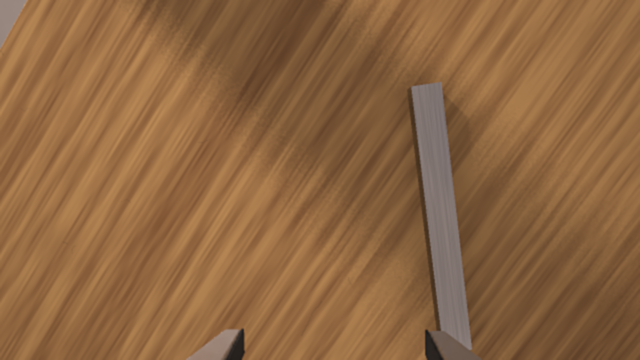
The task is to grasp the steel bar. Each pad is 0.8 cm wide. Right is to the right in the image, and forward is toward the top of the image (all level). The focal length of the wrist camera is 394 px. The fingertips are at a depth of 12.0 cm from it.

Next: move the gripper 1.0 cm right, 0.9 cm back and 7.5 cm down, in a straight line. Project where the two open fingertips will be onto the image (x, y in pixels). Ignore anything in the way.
(298, 283) and (408, 283)

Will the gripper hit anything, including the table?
No.

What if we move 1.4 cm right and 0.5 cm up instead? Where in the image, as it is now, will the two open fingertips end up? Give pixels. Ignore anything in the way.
(289, 349) and (478, 351)

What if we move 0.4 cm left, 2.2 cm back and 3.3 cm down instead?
(255, 350) and (394, 352)
